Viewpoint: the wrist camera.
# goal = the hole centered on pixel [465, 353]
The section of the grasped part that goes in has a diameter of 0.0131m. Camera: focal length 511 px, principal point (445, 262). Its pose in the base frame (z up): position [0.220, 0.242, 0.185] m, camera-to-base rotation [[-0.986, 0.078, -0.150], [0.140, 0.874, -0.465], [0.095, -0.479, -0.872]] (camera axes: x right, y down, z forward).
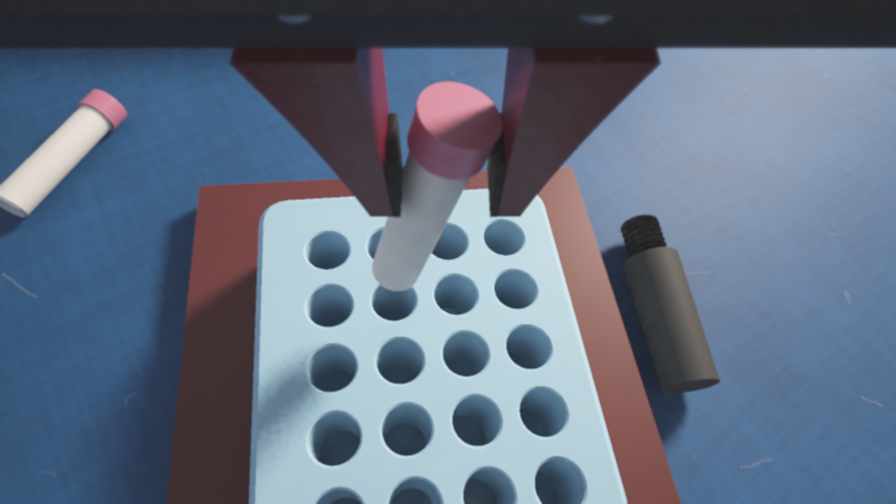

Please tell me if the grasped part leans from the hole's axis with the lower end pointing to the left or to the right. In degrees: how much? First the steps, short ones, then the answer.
Lower end at (395, 271)
50 mm back along its center line: (445, 152)
If it were straight, that would be at (397, 148)
The difference has a component of 46.5 px to the right
At about 5.24 px/mm, that's 46.5 / 5.24 = 8.9 mm
Its tail end leans asin(8.9 / 50) = 10° that way, so its lower end points to the left
=> Left, 10°

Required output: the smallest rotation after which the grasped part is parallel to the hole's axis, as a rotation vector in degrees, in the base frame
[1, 10, 0]

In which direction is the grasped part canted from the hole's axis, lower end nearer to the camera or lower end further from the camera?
Nearer

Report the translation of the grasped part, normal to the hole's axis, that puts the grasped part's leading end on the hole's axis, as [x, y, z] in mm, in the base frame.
[-19.3, 19.1, 0.0]

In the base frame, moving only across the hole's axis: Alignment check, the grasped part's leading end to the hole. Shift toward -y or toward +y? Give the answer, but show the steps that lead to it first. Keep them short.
Move to the right ≈ 24.0 mm, along [-0.96, 0.29, 0.00]
Move further from the camera ≈ -12.6 mm, along [-0.29, -0.96, 0.00]
y: 24.0 × 0.29 + -12.6 × -0.96 = 19.1 mm
=> +y

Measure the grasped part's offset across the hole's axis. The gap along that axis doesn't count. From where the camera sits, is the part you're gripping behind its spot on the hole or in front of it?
Behind

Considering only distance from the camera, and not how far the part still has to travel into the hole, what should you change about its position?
Move it closer to the camera

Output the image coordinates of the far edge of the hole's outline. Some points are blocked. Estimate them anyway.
(468, 332)

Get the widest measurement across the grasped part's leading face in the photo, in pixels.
43 px

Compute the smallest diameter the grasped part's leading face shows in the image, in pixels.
37 px

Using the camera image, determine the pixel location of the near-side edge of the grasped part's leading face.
(390, 289)

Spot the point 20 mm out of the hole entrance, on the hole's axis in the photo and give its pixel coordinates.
(475, 328)

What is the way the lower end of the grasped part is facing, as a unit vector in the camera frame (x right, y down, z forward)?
[-0.27, 0.47, 0.84]

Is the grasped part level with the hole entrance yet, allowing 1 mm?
No

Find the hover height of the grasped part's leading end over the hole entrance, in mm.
19.8 mm

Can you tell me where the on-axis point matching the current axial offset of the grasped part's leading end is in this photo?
(475, 329)

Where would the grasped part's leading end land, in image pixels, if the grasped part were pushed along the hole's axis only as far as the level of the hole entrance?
(394, 301)
